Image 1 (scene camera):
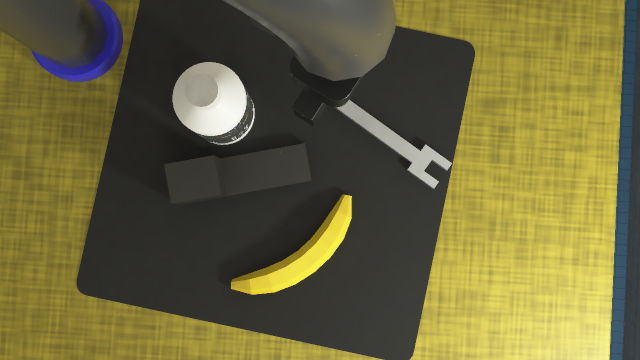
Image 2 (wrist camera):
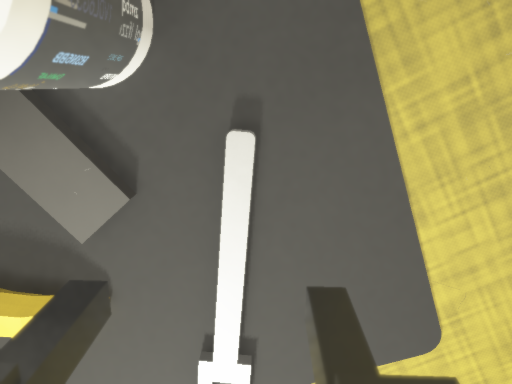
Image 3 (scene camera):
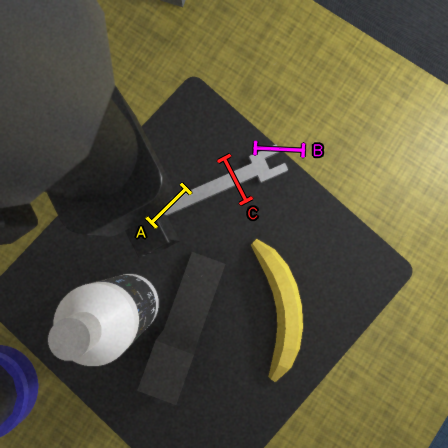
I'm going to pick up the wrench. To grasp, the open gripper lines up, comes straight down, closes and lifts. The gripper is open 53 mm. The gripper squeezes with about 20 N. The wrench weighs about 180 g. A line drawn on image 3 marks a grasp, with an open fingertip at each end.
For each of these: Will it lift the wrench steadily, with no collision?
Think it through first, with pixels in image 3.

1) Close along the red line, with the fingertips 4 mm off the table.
Open fingertips: (224, 158) and (246, 200)
Way in: clear.
The fingers overlap it by 4 mm from their tips.
Width at the pads: 14 mm
Once gripped, the pads press on it head-on.
Weight: about 180 g
Center of mass: (217, 186), 21 mm horizontally from the middle of where it's gripped
The pads can hold that.
Answer: Yes.
